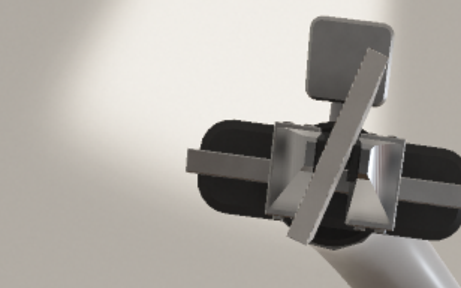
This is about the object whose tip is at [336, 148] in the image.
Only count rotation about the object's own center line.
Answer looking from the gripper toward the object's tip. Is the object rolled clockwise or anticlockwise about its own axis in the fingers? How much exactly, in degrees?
17° anticlockwise
